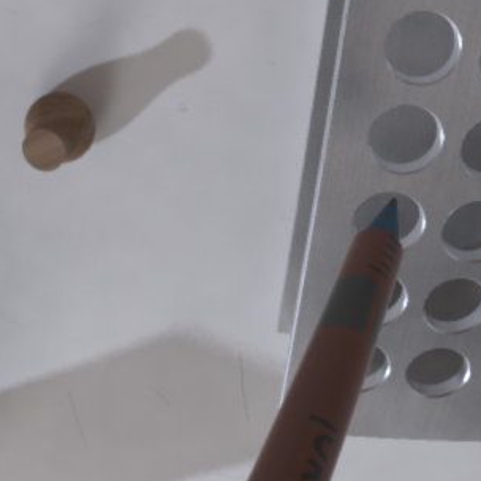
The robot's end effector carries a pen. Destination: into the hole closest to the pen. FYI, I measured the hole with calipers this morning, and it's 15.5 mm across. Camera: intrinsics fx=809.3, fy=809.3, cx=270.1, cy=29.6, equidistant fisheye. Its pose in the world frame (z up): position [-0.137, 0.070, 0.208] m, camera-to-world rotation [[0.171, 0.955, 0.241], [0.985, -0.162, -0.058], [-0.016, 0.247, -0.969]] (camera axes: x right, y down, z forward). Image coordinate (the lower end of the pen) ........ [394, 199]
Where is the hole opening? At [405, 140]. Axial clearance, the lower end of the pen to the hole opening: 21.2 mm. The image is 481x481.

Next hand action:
Swing the pen's rear end 18° right, pivoting on its leading end. Move the pen 5.8 mm right. Then guide it straight in.

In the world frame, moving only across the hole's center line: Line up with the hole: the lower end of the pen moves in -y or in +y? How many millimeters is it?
+y, 5.5 mm

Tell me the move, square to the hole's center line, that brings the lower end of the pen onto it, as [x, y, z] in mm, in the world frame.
[-2.7, 5.5, 0.0]

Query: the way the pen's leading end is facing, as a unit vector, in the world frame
[-0.04, 0.30, -0.95]

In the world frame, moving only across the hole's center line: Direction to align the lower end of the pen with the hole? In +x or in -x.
-x

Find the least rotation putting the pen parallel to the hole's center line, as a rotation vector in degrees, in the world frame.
[-17, -2, 0]
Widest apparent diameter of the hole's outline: 73 px
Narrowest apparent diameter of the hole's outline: 66 px
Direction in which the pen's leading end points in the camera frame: [0.30, -0.32, 0.90]
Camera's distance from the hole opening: 17.3 cm
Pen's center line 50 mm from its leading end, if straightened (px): [438, 360]
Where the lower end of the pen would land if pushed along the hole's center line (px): [381, 155]
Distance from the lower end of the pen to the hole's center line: 6.1 mm
